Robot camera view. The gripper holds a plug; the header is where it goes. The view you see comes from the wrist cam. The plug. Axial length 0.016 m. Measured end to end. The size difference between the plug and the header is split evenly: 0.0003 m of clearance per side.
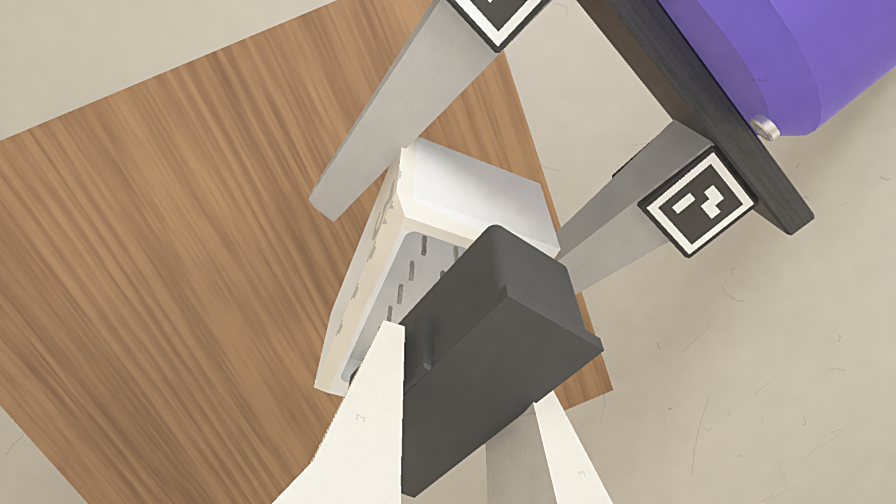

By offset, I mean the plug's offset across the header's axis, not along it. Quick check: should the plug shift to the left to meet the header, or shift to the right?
It should shift to the left.
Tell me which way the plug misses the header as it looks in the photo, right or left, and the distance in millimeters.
Right, 7.0 millimeters
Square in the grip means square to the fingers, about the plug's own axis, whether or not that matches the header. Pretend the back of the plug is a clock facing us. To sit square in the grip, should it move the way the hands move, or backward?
It should move backward, 12°.
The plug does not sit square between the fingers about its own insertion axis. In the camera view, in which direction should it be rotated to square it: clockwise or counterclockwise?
Counterclockwise
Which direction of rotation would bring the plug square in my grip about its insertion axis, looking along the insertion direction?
Counterclockwise
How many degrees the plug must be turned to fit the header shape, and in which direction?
13° counterclockwise
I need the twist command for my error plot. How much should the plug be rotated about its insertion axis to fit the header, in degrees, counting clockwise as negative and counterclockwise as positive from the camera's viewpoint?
13°
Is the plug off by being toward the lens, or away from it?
Toward the lens, 10.4 mm.
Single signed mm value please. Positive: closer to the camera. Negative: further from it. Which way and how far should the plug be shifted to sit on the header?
-10.4
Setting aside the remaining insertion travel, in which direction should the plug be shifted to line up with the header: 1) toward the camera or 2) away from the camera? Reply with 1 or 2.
2
